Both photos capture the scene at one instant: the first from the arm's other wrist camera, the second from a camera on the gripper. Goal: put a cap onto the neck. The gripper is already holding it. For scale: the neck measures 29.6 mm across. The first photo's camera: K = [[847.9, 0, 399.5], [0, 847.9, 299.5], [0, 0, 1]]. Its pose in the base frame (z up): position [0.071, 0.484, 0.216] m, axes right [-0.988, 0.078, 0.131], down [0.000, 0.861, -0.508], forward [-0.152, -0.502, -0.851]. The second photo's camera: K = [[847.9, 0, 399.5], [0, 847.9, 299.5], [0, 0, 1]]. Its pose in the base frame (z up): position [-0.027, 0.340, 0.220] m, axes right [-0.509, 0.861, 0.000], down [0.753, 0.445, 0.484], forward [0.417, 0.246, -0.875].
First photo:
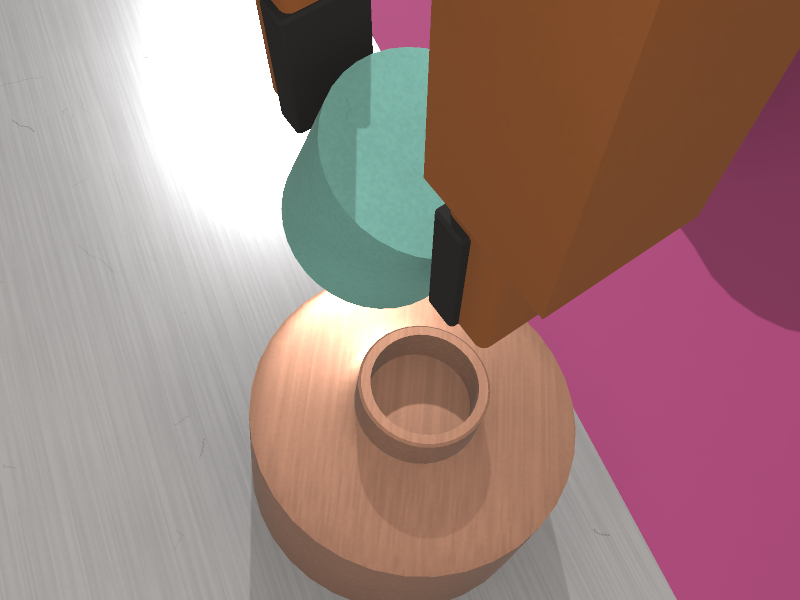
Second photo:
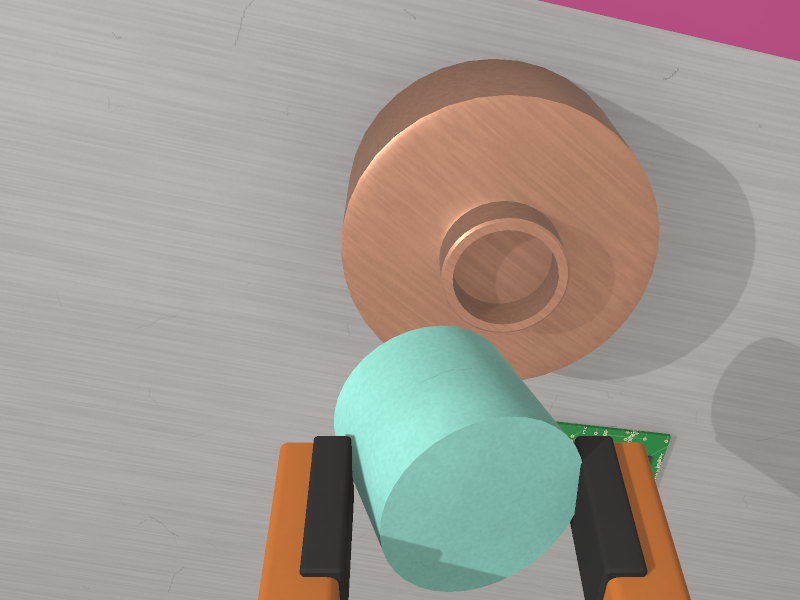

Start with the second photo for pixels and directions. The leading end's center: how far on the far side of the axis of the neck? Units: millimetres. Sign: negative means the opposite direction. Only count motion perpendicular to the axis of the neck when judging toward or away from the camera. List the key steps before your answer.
The second photo: leading end at [423, 406], neck at [505, 278]
The first photo: leading end at [375, 217], neck at [425, 383]
Let g be the gap along the axis, d the offset away from the second photo's camera, and s the offset to the right in the second photo
s ≈ -20.2 mm
In the second photo it looks 20.0 mm out along the axis: 0.47 g + 0.87 d + 0.1 s = 20.0
In the first photo it looks 25.4 mm out along the axis: 0.45 g - 0.8 d - 0.4 s = 25.4
Solving: g = 42.6 mm, d = 2.3 mm
=> 2.3
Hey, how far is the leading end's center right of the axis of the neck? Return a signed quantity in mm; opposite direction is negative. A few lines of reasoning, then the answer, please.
Leading end at [423, 406], neck at [505, 278]
Gap along the axis ≈ 42.0 mm
Pushed straight on, it lands at [419, 299]
Its miss has a component of 88.2 px left
Scale that way ≈ 4.36 px/mm
Offset = 88.2 / 4.36 = 20.2 mm
=> -20.2
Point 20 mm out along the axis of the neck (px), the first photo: [440, 340]
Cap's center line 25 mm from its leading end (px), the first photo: [420, 161]
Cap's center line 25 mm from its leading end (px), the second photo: [474, 491]
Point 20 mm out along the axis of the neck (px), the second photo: [516, 323]
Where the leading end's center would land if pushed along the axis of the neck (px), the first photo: [355, 327]
